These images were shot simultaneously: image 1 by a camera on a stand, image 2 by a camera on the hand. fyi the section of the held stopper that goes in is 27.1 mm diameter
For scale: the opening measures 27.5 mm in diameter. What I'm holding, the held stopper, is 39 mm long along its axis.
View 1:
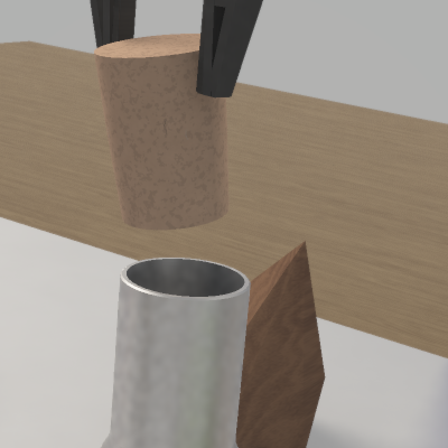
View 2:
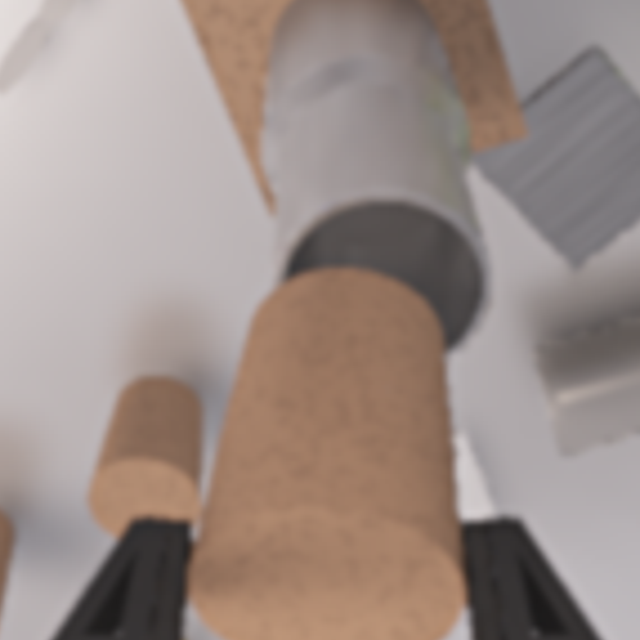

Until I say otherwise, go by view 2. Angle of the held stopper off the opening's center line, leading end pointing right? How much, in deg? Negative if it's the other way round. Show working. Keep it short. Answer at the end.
Leading end at [345, 346]
30 mm back along its center line: [330, 531]
If it were straight, that would be at [354, 502]
The difference has a component of 26.7 px left
At about 9.42 px/mm, that's 26.7 / 9.42 = 2.8 mm
Its rear end leans asin(2.8 / 30) = 5° that way, so its leading end points right
=> 5
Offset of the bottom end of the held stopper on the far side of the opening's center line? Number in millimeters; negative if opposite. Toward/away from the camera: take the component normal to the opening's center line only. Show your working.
View 2: leading end at [345, 346], opening at [383, 291]
View 1: leading end at [175, 212], opening at [185, 276]
Let g be the gap along the axis, d the offset away from view 2's camera, and s the offset to the right in view 2
s ≈ -5.5 mm
In view 2 it looks 6.3 mm out along the axis: 0.51 g + 0.86 d + 0.03 s = 6.3
In view 1 it looks 14.6 mm out along the axis: 0.95 g - 0.22 d - 0.22 s = 14.6
Solving: g = 13.9 mm, d = -0.7 mm
=> -0.7
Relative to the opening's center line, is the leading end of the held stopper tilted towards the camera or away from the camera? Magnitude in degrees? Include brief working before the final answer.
If it were straight, the held stopper would be seen about 33° from end-on
It's seen about 42° from end-on
Its rear end leans 42 - 33 = 9° away from the camera, so its leading end points towards the camera
=> 9° towards
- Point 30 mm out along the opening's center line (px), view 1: [195, 149]
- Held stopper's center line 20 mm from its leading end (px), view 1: [167, 128]
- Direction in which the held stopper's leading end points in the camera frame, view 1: [0.09, 0.94, 0.34]
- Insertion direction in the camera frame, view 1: [-0.08, 0.95, 0.30]
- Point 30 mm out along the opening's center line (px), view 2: [398, 424]
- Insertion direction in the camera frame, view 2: [-0.02, -0.56, 0.83]
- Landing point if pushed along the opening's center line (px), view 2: [342, 290]
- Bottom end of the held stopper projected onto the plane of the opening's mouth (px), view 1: [171, 269]
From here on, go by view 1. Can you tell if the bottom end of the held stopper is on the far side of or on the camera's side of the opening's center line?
Far side
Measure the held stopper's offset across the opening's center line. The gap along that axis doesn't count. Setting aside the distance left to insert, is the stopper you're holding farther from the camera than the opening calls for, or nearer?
Farther
